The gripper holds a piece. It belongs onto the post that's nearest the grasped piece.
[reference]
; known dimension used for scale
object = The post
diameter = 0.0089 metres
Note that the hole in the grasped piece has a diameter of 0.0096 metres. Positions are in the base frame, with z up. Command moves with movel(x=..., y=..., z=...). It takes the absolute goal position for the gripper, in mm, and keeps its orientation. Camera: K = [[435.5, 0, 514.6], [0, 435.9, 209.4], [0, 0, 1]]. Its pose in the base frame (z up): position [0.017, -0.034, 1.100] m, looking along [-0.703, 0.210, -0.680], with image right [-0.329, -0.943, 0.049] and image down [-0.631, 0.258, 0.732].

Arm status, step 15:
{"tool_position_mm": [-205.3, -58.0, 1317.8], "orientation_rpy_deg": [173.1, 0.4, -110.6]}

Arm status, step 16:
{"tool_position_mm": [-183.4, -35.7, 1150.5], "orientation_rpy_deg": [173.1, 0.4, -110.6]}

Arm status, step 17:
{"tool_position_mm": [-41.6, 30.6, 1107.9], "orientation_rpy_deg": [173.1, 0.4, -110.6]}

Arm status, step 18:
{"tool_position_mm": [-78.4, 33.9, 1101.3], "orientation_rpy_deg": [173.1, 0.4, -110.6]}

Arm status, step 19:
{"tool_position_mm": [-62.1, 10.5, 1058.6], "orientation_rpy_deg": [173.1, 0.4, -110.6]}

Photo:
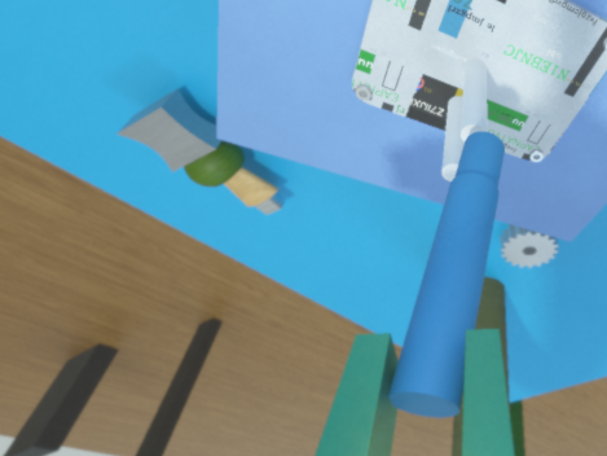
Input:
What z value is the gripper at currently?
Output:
1058.6
